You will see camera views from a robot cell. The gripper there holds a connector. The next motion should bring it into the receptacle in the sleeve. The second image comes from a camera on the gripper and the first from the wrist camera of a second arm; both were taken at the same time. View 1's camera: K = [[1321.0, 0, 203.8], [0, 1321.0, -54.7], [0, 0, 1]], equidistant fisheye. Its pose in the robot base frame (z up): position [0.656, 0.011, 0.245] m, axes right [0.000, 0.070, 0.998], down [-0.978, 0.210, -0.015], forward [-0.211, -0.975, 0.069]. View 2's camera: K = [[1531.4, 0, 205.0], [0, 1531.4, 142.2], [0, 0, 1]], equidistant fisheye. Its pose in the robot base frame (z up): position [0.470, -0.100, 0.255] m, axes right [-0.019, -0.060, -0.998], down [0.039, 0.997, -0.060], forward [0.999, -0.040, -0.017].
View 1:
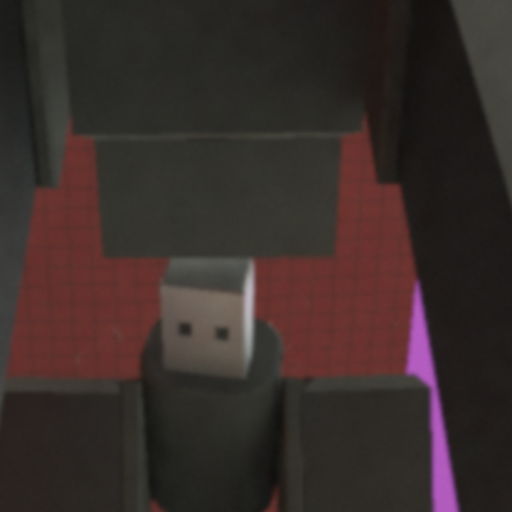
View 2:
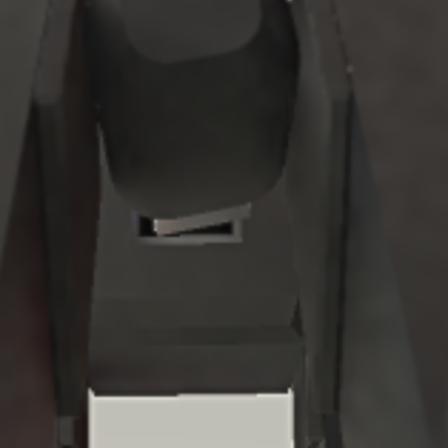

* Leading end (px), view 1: [209, 262]
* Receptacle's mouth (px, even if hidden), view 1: [217, 188]
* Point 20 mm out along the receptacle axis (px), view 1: [219, 340]
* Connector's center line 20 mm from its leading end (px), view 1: [212, 402]
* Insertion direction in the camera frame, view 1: [-0.01, -0.88, -0.48]
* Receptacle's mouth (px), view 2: [185, 194]
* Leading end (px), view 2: [194, 187]
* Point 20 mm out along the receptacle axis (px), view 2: [183, 120]
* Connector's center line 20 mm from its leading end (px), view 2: [192, 107]
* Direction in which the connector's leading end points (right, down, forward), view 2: [0.00, 0.32, 0.95]
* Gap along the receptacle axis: 7.6 mm
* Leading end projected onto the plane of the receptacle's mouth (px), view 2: [195, 212]
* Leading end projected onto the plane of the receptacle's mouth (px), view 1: [209, 200]
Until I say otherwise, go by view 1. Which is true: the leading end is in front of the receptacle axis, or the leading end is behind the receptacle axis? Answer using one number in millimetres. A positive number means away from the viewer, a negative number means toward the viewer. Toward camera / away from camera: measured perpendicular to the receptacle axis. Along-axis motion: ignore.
-1.7
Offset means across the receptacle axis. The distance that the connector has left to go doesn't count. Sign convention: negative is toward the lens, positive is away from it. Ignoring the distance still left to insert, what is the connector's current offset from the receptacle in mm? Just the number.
-1.7
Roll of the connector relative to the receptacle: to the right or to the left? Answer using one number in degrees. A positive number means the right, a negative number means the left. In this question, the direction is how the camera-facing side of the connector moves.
-11
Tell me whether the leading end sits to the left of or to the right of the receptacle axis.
Left
